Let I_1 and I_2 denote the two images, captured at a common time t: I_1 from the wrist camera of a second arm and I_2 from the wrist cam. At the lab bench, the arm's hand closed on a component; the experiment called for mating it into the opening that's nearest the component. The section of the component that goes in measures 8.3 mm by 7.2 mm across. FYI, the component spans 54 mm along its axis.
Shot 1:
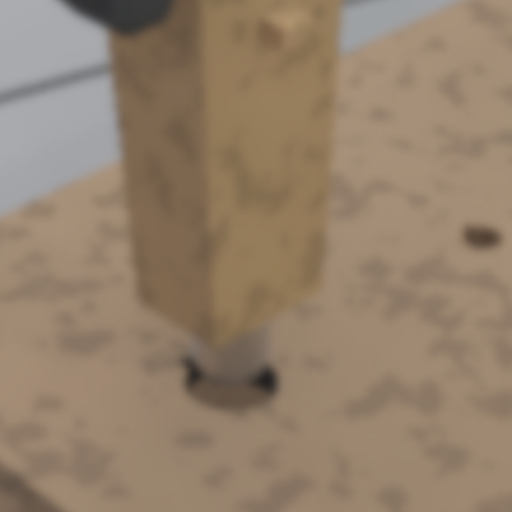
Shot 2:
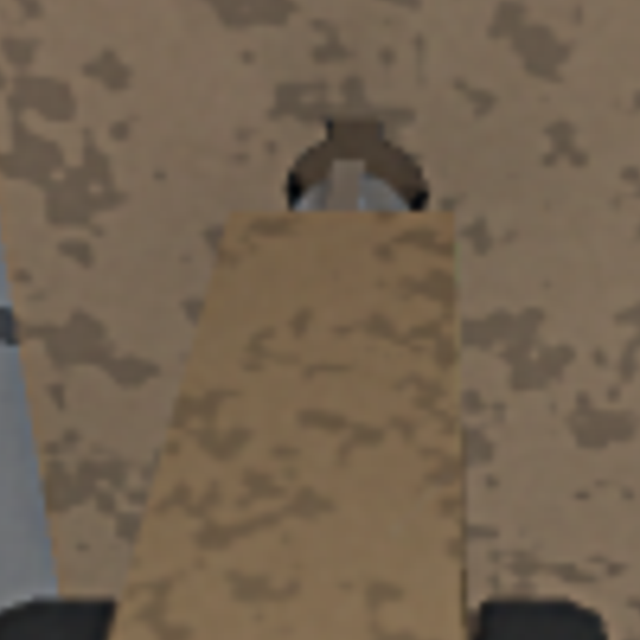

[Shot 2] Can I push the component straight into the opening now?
Yes. It's lined up and straight, so push it straight in.
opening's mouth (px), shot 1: (232, 381)
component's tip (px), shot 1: (231, 367)
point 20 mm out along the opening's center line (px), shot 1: (227, 184)
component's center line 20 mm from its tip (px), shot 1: (227, 169)
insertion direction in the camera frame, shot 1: [0.05, 0.93, 0.35]
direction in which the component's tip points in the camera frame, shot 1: [0.05, 0.93, 0.35]
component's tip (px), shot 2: (355, 208)
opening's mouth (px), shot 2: (356, 193)
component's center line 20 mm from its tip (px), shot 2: (331, 418)
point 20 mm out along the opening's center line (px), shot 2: (333, 401)
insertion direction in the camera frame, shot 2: [0.01, -0.65, 0.76]
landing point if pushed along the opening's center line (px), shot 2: (356, 193)
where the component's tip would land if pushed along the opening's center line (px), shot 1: (232, 381)
